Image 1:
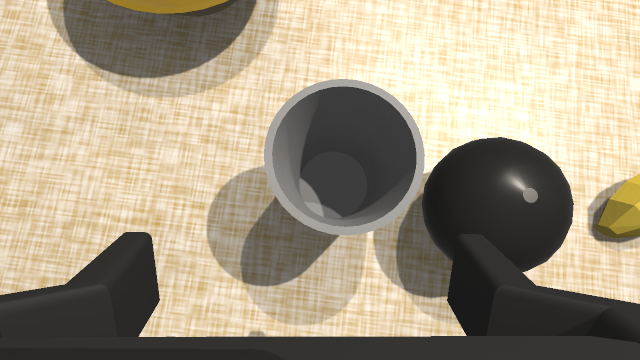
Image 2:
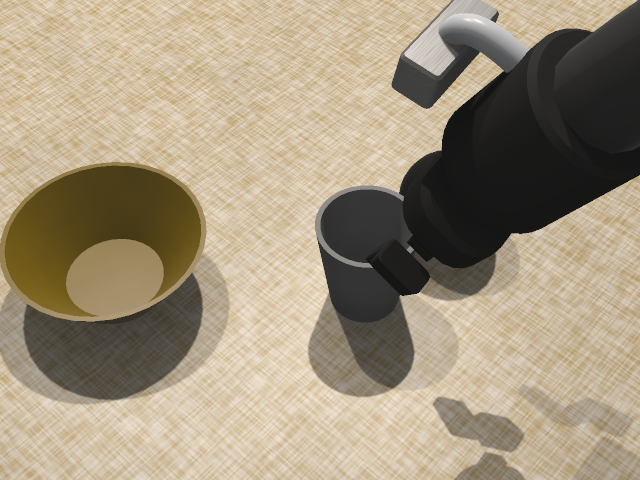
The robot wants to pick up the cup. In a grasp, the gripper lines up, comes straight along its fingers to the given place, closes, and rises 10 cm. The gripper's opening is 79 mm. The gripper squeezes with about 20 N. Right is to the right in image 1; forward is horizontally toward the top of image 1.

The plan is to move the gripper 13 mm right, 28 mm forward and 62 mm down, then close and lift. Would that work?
Yes

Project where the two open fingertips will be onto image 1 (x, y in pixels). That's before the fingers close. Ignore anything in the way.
(245, 199) and (426, 201)

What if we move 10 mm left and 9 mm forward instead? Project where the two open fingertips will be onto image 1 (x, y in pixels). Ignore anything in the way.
(118, 234) and (412, 236)

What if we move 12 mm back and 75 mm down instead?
(216, 292) and (392, 293)
